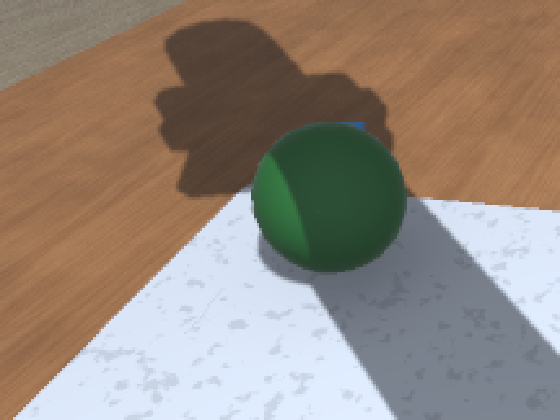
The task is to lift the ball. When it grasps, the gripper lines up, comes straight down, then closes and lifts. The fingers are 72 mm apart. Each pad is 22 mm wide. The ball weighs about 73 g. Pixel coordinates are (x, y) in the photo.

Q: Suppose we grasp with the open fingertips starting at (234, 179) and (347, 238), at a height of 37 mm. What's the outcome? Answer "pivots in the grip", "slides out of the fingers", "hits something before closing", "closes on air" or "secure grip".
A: secure grip
